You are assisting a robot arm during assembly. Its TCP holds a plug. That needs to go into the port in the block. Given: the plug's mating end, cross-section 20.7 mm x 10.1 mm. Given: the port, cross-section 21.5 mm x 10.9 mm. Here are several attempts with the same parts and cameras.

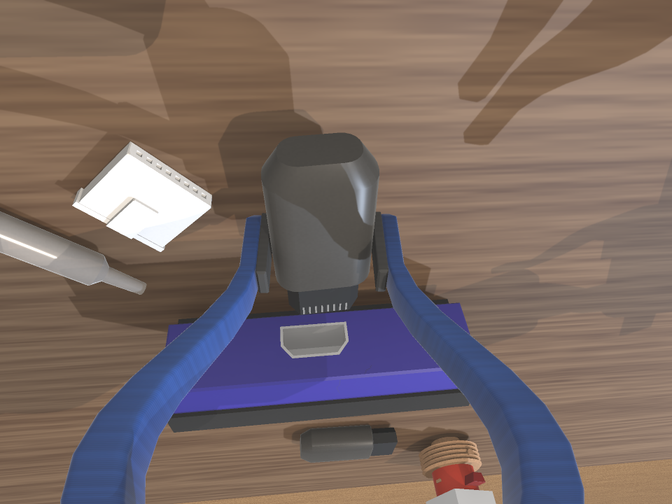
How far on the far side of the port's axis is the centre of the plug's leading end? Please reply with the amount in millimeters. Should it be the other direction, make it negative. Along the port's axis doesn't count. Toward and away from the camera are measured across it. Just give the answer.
-1.3
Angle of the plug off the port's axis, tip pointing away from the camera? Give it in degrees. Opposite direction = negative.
2
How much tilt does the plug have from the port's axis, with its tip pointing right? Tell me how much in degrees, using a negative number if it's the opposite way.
0
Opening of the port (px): (314, 339)
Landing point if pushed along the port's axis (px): (323, 343)
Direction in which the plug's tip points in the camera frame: [0.00, 0.63, 0.77]

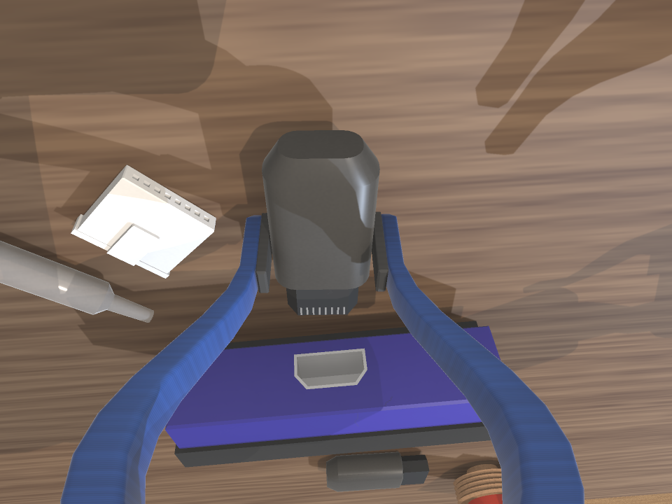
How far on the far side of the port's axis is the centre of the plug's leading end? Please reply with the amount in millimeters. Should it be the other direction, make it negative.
9.8
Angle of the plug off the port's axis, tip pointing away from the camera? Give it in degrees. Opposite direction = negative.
1
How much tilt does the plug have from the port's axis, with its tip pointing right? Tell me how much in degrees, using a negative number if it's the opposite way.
-4
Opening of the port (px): (330, 368)
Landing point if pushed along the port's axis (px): (327, 342)
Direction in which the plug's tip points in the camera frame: [-0.01, 0.67, 0.74]

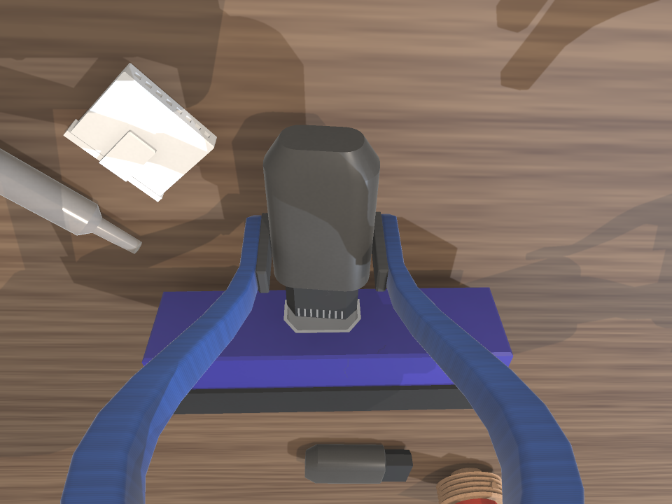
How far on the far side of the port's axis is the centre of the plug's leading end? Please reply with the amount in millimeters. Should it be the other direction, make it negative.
-0.1
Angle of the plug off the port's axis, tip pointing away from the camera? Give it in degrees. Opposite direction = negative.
1
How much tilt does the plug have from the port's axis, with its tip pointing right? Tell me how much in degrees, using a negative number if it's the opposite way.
0
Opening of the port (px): (322, 315)
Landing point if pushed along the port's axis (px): (322, 315)
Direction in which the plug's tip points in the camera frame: [-0.01, 0.71, 0.70]

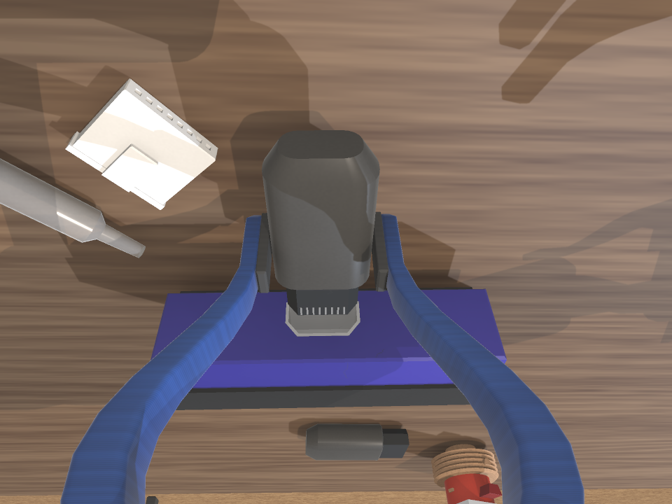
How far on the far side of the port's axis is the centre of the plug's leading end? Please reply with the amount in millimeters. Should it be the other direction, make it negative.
0.0
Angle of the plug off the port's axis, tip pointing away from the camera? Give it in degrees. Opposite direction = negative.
0
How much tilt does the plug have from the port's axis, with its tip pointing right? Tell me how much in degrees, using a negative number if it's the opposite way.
0
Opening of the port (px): (322, 318)
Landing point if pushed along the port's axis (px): (322, 318)
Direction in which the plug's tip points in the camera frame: [-0.01, 0.67, 0.74]

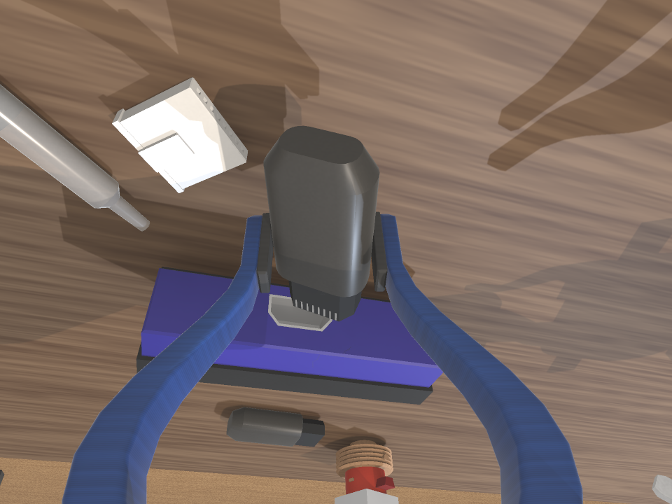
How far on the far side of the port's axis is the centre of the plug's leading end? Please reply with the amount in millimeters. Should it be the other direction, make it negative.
-12.0
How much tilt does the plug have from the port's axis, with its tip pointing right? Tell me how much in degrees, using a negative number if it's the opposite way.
15
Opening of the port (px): (300, 313)
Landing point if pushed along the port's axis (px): (302, 345)
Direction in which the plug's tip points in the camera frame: [-0.01, 0.67, 0.74]

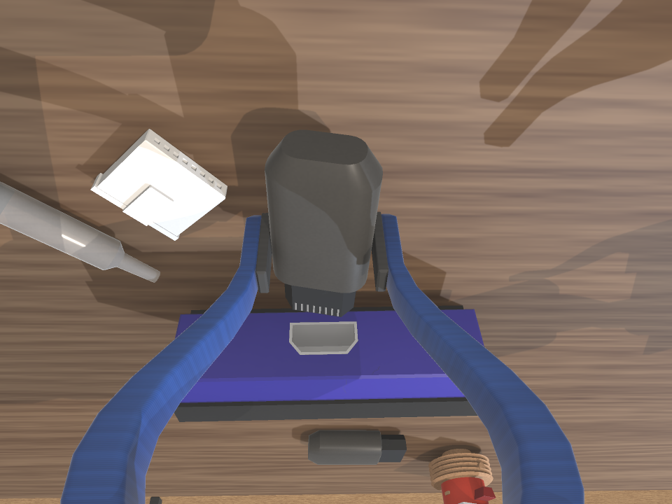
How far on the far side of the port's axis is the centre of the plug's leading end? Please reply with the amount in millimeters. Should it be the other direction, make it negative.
-1.8
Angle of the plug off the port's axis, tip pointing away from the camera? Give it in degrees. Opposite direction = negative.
1
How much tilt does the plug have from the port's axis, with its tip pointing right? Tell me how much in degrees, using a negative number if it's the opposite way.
-2
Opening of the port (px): (323, 337)
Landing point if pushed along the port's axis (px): (321, 342)
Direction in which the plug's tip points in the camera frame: [-0.04, 0.65, 0.76]

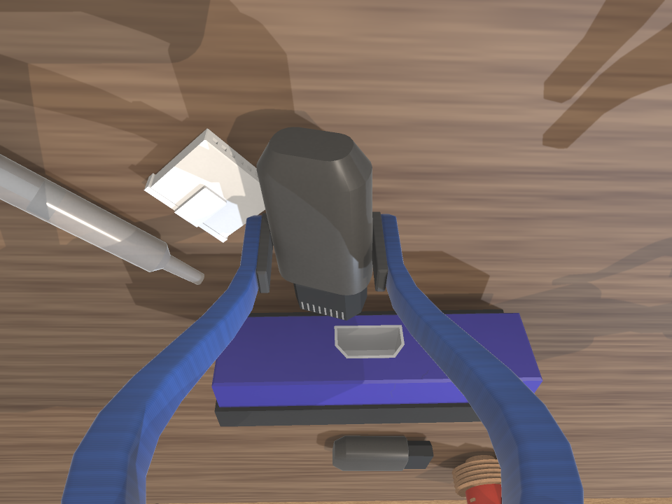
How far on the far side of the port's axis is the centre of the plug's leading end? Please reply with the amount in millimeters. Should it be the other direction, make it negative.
-2.2
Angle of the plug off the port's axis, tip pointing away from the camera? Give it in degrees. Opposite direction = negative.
0
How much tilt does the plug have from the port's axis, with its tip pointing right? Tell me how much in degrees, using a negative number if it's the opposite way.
4
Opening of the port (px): (369, 341)
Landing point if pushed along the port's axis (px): (328, 344)
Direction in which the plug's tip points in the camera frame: [0.06, 0.67, 0.74]

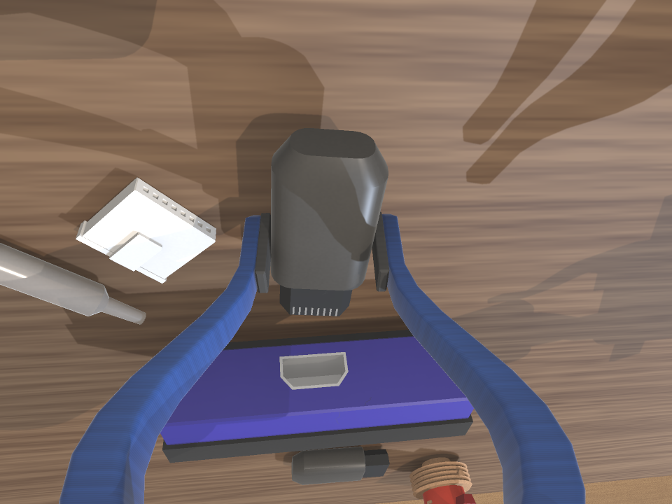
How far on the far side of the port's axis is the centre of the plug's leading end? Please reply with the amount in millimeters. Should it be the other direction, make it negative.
4.3
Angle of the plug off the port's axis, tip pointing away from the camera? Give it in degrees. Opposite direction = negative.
-1
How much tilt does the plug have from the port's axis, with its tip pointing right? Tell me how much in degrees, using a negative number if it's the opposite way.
-3
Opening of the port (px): (314, 370)
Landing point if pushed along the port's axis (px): (313, 359)
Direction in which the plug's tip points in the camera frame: [-0.10, 0.68, 0.73]
